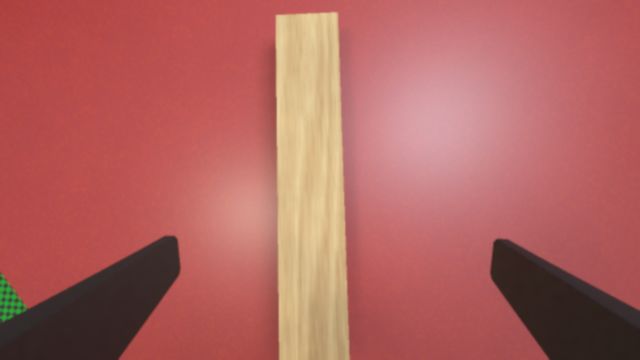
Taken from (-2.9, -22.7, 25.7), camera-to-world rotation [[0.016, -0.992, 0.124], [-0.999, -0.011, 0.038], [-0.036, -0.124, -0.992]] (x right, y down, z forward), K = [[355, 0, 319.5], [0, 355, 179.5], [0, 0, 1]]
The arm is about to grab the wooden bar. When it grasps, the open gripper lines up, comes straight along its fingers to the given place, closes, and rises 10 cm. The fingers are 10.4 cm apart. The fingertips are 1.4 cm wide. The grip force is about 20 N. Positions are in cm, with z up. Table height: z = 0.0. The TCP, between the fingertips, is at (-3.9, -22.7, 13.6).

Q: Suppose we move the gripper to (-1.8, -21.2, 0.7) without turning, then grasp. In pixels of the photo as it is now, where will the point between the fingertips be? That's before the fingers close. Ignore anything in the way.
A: (311, 208)

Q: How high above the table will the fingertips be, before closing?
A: 0.7 cm

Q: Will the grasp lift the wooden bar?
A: Yes

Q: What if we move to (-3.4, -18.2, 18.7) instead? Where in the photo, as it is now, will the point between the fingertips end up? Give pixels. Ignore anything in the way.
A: (107, 247)

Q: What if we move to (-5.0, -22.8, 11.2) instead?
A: (335, 278)

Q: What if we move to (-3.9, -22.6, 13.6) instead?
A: (331, 255)

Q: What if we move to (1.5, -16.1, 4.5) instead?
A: (226, 150)

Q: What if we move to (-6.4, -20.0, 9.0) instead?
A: (274, 299)

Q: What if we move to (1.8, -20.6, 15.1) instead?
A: (269, 72)

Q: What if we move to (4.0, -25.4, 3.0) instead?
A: (375, 118)
